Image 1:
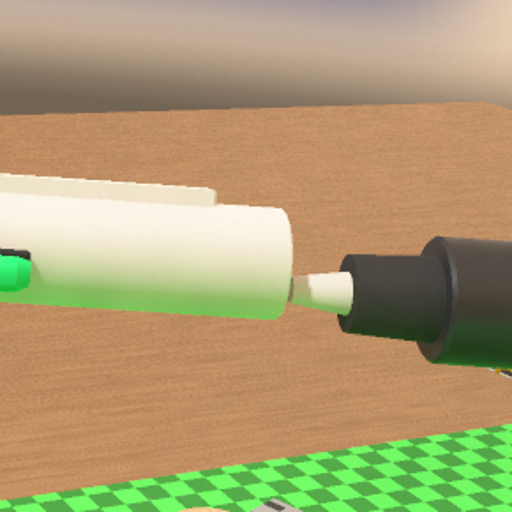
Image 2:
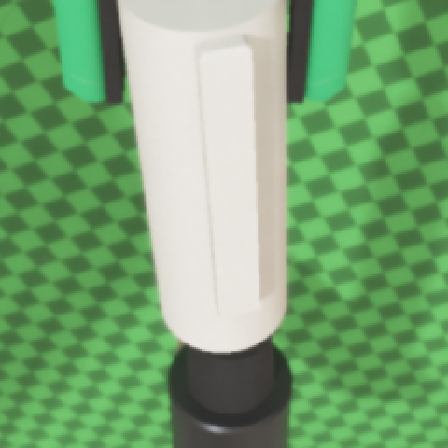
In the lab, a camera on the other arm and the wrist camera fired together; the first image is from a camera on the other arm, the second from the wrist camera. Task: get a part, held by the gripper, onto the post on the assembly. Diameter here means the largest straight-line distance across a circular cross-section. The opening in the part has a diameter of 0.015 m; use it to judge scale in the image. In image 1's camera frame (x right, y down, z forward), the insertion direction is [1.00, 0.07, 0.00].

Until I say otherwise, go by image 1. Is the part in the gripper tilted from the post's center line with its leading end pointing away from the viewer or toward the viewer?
away
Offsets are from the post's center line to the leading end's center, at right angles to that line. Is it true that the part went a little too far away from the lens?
No
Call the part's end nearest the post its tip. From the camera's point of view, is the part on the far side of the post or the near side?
The near side
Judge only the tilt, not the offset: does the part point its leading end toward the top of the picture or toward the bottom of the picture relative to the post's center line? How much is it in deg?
0°
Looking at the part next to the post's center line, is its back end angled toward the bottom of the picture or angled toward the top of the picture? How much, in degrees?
0°
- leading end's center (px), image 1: [277, 264]
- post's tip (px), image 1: [290, 289]
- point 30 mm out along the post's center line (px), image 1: [103, 276]
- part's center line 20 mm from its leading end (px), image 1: [152, 255]
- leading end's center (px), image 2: [223, 301]
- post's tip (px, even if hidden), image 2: [230, 289]
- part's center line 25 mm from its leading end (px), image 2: [215, 179]
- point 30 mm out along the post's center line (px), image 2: [231, 139]
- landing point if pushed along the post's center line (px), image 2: [223, 313]
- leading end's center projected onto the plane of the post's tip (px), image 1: [295, 265]
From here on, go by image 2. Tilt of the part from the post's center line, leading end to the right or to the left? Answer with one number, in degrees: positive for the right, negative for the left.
2
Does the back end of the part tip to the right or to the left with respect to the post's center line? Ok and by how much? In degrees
2° left
